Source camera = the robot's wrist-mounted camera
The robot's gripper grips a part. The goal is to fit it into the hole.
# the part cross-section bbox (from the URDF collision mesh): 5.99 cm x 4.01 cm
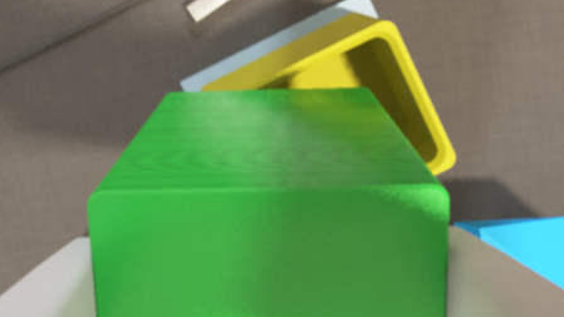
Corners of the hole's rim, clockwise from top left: (197, 124), (385, 32), (444, 158), (259, 244)
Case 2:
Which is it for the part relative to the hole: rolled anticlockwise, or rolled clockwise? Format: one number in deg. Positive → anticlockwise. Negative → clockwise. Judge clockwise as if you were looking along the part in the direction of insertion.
-25
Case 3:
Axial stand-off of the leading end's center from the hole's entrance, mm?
Hard to tell when looking along the axis: about 0 to 16 mm. A look from the side would help.
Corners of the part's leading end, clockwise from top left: (165, 93), (369, 88), (369, 217), (172, 220)
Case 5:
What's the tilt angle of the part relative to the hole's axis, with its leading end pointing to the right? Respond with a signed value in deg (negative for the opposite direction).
1
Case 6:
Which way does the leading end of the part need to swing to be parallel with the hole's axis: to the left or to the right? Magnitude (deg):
Left, 1°
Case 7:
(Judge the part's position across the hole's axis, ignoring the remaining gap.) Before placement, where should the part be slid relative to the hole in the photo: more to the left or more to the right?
It should be slid more to the right.
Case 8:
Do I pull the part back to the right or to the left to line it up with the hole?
right
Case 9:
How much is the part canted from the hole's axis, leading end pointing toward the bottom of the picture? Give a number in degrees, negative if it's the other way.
-2
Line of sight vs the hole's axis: 14°
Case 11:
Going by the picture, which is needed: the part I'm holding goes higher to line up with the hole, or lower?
higher
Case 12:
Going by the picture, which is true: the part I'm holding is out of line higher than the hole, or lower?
lower
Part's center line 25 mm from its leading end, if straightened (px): (270, 180)
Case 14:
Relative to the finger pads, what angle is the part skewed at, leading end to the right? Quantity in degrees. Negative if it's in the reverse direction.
2
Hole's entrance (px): (320, 141)
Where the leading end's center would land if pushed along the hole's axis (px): (267, 149)
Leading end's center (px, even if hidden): (268, 156)
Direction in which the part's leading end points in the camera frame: [0.05, -0.20, 0.98]
